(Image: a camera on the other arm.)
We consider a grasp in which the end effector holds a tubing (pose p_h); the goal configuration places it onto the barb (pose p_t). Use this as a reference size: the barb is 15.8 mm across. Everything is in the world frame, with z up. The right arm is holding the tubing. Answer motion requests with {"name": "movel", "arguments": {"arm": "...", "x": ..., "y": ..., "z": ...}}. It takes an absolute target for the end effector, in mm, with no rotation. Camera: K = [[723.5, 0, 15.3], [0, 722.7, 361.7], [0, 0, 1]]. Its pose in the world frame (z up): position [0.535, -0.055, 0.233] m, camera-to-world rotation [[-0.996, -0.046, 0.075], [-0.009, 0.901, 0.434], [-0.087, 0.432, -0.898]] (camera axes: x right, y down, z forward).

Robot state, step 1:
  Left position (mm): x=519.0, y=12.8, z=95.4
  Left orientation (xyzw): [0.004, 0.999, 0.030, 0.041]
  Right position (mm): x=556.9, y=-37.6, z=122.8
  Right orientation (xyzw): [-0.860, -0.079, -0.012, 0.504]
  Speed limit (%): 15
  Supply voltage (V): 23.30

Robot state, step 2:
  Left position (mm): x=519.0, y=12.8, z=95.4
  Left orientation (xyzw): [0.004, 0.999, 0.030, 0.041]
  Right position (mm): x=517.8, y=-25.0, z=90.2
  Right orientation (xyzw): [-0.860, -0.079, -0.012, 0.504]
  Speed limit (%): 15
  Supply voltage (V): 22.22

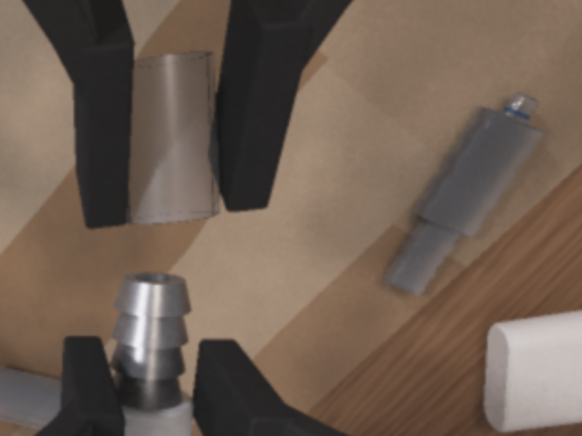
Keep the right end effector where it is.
{"name": "movel", "arguments": {"arm": "right", "x": 517.8, "y": -25.0, "z": 90.2}}
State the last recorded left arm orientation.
[0.004, 0.999, 0.030, 0.041]
